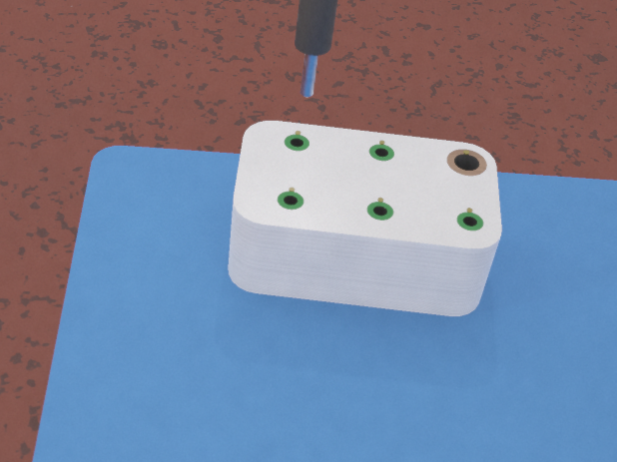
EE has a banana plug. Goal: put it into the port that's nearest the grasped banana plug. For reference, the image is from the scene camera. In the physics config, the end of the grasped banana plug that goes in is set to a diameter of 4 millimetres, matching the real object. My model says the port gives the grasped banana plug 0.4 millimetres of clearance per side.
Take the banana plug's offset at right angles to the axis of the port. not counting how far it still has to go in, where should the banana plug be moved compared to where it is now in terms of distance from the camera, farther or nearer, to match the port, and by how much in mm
nearer, 1 mm

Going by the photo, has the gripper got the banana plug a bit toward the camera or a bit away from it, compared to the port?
A bit away from the camera, 1 mm.

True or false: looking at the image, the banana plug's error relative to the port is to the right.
True
